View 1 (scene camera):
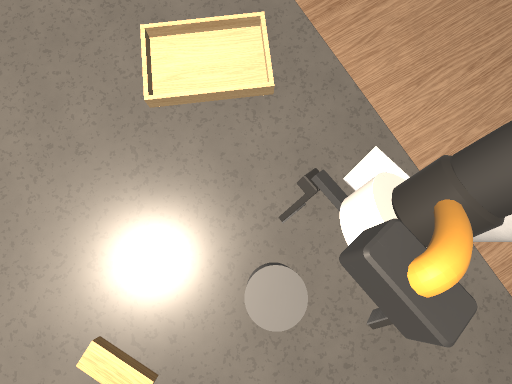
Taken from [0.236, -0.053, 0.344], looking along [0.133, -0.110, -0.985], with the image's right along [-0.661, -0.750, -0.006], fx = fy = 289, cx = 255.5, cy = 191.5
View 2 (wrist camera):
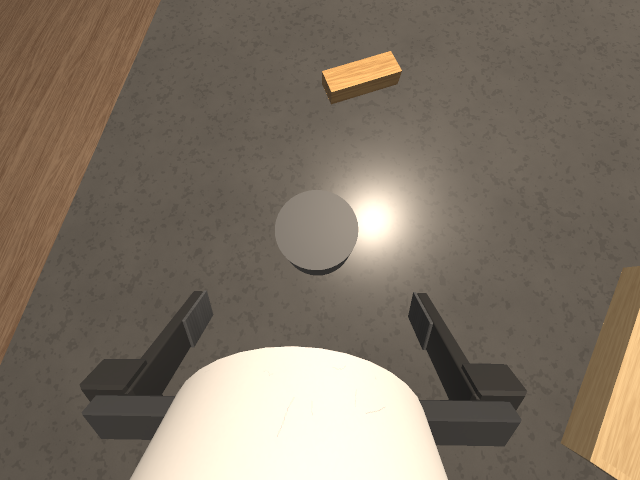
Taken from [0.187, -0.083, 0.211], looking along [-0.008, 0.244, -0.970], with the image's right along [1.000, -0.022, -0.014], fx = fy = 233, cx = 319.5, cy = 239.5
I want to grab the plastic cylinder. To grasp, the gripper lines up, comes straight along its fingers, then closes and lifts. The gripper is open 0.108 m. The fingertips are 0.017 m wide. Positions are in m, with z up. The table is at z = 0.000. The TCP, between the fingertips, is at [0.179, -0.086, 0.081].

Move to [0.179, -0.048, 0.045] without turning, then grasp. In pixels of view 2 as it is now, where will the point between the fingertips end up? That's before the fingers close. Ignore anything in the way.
[311, 249]

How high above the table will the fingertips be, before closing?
0.045 m

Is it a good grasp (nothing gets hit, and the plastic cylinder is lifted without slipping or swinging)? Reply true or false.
false
